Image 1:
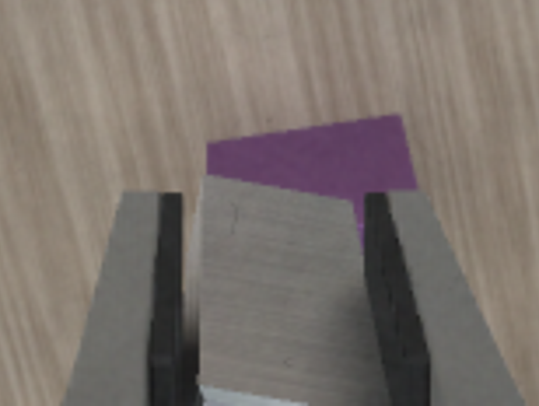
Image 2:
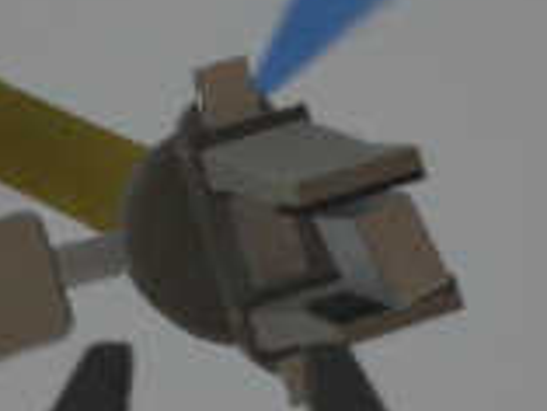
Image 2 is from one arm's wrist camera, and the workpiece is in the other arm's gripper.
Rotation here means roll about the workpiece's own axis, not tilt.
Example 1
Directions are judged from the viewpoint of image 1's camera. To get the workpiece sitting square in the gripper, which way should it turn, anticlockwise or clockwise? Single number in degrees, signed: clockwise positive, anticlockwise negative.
-10
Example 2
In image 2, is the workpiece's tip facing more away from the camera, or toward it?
toward
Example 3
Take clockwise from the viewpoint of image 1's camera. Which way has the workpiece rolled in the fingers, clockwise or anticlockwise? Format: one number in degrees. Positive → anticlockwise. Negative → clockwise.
-10
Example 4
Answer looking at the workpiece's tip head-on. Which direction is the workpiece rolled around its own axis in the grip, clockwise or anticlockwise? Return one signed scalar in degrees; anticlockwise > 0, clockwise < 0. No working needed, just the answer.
10
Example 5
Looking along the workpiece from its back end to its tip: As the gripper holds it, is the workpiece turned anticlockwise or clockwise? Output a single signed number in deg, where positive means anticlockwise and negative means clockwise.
-10
